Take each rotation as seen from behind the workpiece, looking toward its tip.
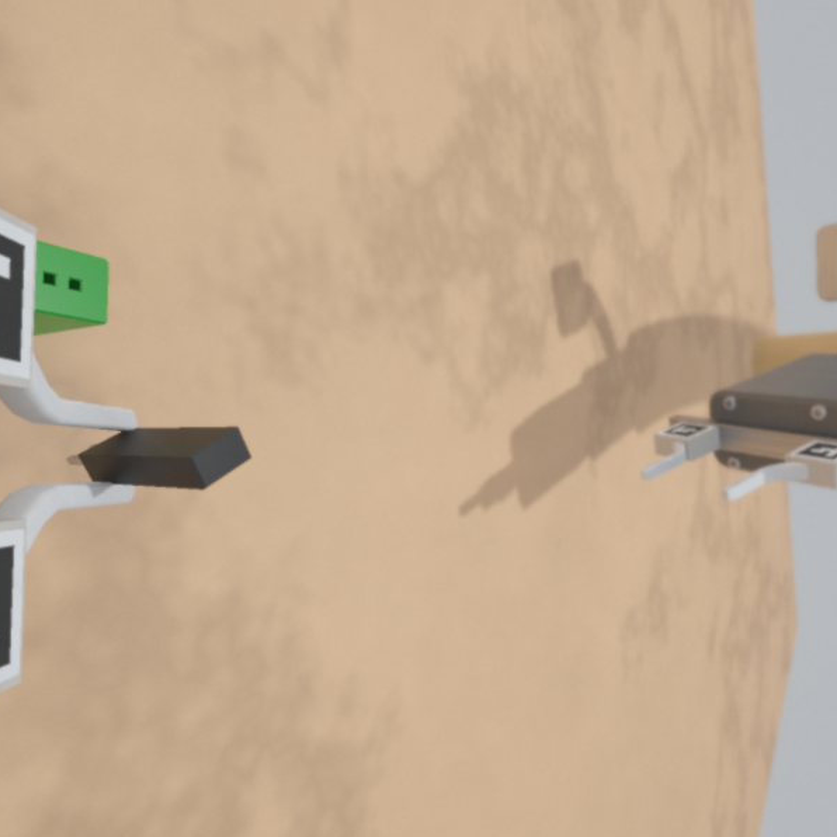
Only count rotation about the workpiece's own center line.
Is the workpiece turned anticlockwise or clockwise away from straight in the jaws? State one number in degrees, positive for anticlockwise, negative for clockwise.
30.2
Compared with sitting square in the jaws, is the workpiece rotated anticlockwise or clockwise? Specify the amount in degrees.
anticlockwise, 30.2 degrees
